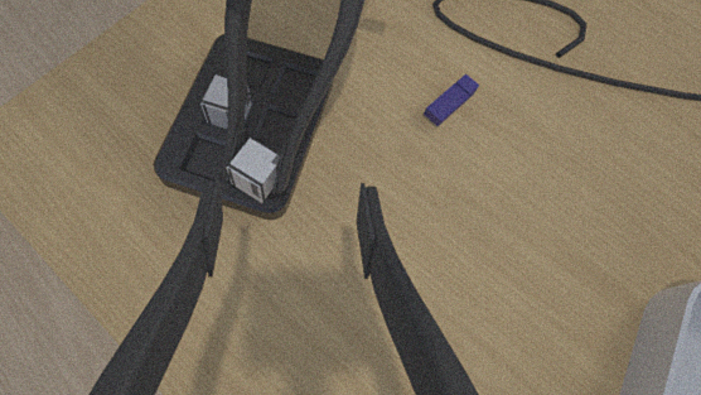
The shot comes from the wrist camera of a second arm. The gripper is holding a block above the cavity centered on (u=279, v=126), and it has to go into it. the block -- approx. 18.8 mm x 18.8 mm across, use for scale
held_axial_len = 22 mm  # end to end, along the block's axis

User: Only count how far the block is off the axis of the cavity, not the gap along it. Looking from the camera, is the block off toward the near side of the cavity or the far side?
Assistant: Near side
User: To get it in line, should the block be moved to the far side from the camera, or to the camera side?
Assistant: To the far side from the camera, 30.3 mm.
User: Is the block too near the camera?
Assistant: Yes
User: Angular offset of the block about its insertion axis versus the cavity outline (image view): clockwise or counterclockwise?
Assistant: clockwise
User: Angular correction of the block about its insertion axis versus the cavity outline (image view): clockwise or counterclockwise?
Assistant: counterclockwise
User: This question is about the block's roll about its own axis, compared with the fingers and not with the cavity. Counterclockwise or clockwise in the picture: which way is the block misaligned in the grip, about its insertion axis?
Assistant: clockwise
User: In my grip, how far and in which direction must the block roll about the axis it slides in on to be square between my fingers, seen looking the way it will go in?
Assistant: 17° counterclockwise
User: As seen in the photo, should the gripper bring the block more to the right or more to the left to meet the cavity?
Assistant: It should bring it more to the right.
